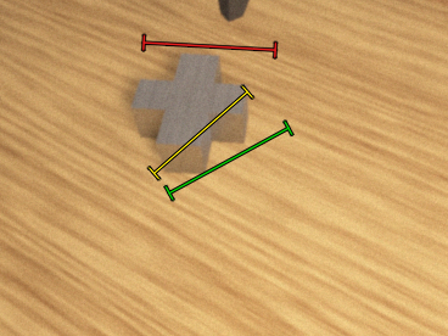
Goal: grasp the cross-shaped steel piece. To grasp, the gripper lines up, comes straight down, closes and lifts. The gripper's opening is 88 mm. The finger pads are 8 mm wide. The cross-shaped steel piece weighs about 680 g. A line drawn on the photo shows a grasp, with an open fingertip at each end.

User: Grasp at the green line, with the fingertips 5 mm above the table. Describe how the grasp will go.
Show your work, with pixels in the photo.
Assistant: Open fingertips: (169, 193) and (288, 128)
Way in: clear.
The fingers overlap it by 22 mm from their tips.
They meet a corner or a slope.
That's too steep for friction to hold.
Answer: It slips out as the fingers close.
